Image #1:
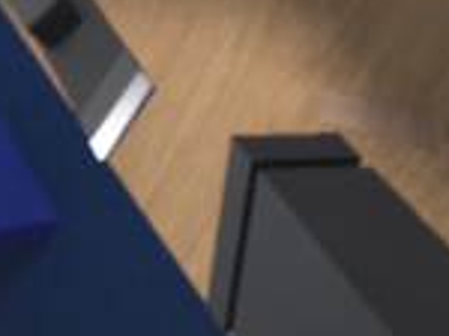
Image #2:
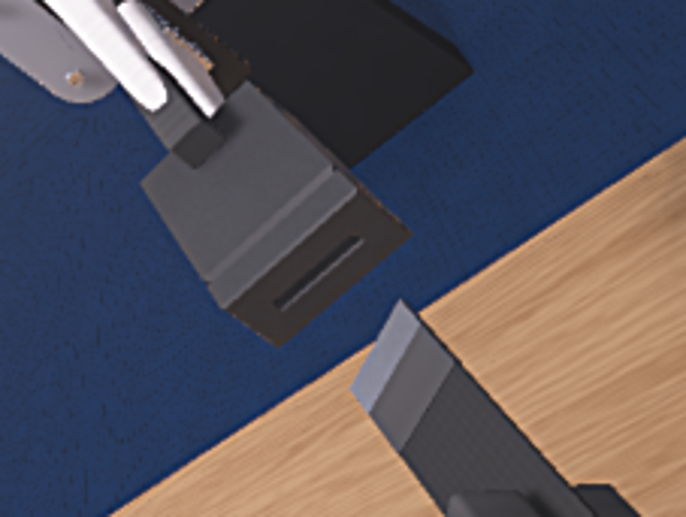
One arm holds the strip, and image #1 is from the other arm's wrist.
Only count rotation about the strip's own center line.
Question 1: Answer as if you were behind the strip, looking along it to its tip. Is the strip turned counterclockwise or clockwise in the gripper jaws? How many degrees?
Clockwise, 17°

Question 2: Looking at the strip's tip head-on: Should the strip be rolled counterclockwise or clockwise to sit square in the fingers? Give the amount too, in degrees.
Clockwise, 17°

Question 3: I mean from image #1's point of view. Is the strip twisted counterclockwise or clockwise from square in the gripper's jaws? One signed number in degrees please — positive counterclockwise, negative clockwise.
17
